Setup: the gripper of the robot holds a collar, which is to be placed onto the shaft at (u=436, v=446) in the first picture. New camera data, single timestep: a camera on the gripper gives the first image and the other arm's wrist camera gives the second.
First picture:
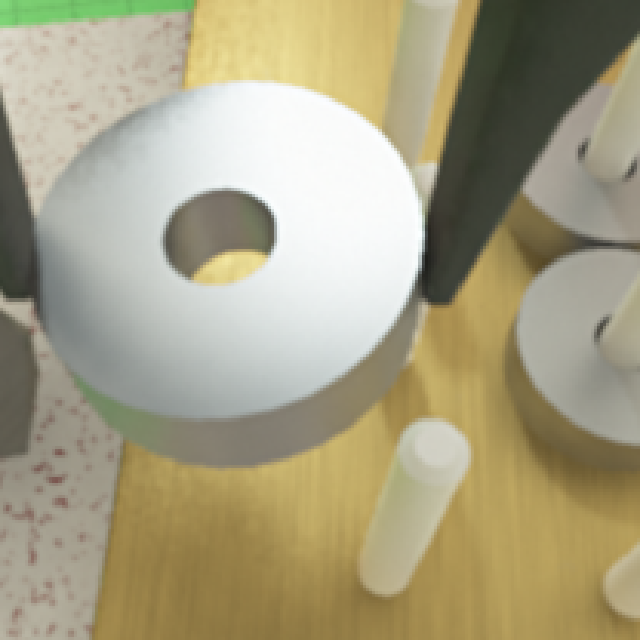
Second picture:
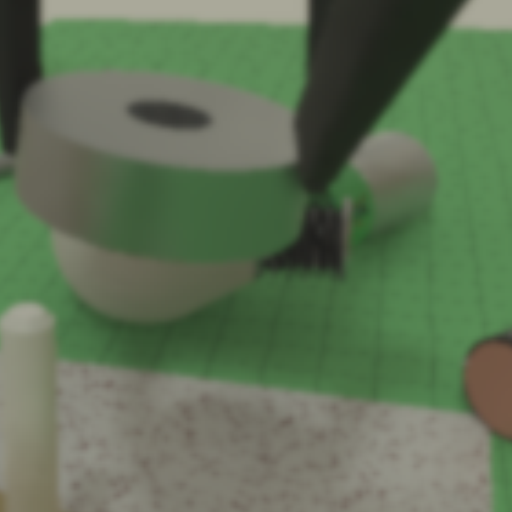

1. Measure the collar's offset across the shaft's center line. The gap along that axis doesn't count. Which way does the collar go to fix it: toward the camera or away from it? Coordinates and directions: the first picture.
Toward the camera, 2.0 mm.
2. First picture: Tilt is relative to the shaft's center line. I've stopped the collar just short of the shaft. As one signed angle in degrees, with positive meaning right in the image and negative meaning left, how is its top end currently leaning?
-9°
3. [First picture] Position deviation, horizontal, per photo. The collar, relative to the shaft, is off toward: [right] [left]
Left
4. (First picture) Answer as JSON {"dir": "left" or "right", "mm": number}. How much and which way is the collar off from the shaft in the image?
{"dir": "left", "mm": 28.7}
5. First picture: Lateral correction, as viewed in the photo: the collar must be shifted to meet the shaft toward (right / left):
Right
